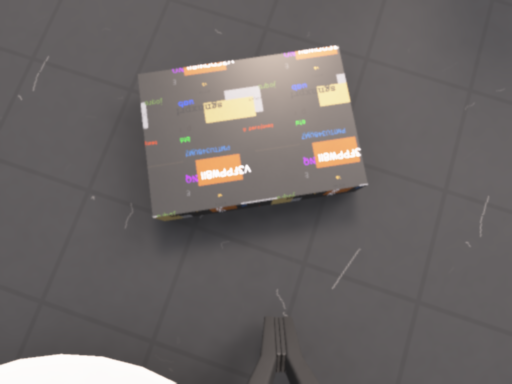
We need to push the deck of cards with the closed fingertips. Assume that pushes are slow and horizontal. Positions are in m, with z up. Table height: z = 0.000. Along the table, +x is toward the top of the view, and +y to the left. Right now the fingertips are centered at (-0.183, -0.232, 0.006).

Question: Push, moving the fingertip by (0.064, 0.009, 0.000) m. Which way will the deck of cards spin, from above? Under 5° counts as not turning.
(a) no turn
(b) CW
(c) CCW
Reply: a

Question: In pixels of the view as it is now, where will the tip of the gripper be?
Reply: (257, 178)

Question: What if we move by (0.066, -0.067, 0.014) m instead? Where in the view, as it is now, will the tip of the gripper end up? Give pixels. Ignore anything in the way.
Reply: (439, 167)

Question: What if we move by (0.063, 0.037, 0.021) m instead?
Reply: (186, 169)
